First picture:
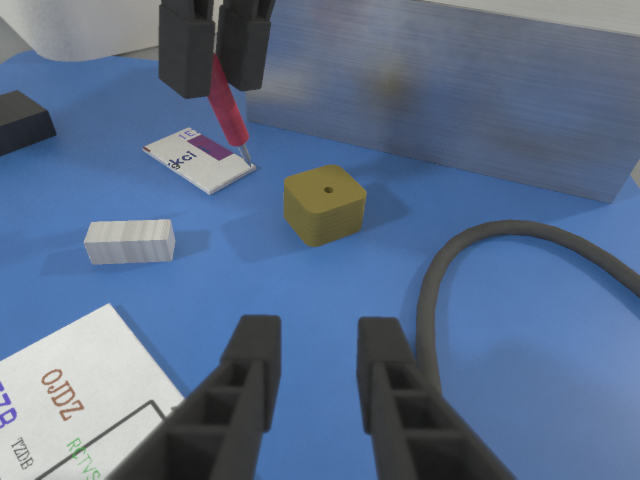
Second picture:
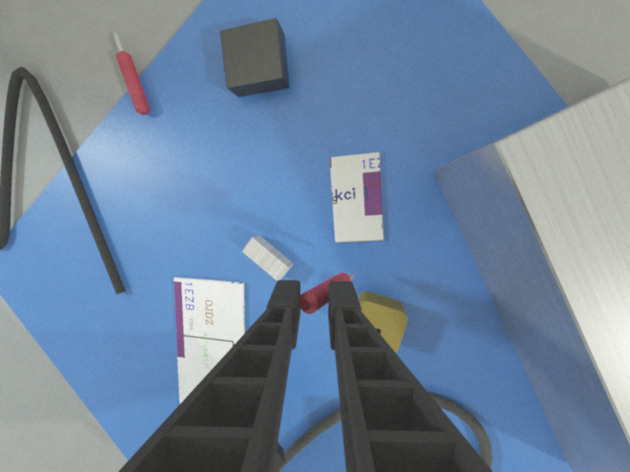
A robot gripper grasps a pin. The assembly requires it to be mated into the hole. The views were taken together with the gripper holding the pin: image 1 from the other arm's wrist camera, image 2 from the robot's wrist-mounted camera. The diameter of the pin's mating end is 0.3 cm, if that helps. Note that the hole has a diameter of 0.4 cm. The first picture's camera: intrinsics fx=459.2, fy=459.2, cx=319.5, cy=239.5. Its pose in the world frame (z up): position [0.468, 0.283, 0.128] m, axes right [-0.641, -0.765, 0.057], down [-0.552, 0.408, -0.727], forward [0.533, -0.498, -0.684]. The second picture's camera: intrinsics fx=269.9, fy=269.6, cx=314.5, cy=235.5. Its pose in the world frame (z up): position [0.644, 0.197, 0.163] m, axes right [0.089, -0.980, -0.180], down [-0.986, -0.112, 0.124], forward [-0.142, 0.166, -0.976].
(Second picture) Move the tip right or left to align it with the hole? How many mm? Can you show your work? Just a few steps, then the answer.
Tip at (354, 273), hole at (377, 331)
Gap along the axis ≈ 0.2 mm
Pushed straight in, it lands at (354, 273)
Its miss has a component of 22.6 px left
Scale that way ≈ 1.86 px/mm
Offset = 22.6 / 1.86 = 12.2 mm
Answer: 12.2 mm right

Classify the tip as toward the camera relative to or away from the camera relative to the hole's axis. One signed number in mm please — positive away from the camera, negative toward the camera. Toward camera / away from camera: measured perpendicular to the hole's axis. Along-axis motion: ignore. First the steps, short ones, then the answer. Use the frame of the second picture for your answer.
The second picture: tip at (354, 273), hole at (377, 331)
The first picture: tip at (250, 166), hole at (328, 189)
Let g be the gap along the axis, d the offset away from the second picture's camera, and s the offset to the right in the second picture
s ≈ -12.2 mm
In the second picture it looks -30.1 mm out along the axis: 0.44 g + 0.89 d + 0.08 s = -30.1
In the first picture it looks 6.9 mm out along the axis: 0.8 g - 0.38 d + 0.47 s = 6.9
Solving: g = 0.2 mm, d = -32.8 mm
Answer: -32.8

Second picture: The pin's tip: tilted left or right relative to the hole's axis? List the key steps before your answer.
Tip at (354, 273)
50 mm back along its center line: (308, 302)
If it were straight, that would be at (349, 309)
The difference has a component of 41.3 px left
At about 2.66 px/mm, that's 41.3 / 2.66 = 15.5 mm
Its rear end leans asin(15.5 / 50) = 18° that way, so its tip points right
Answer: right
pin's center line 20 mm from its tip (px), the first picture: (234, 130)
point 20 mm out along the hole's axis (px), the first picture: (332, 146)
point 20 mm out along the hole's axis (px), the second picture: (379, 351)
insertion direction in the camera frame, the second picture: [0.18, -0.12, 0.98]
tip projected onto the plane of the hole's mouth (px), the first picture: (250, 166)
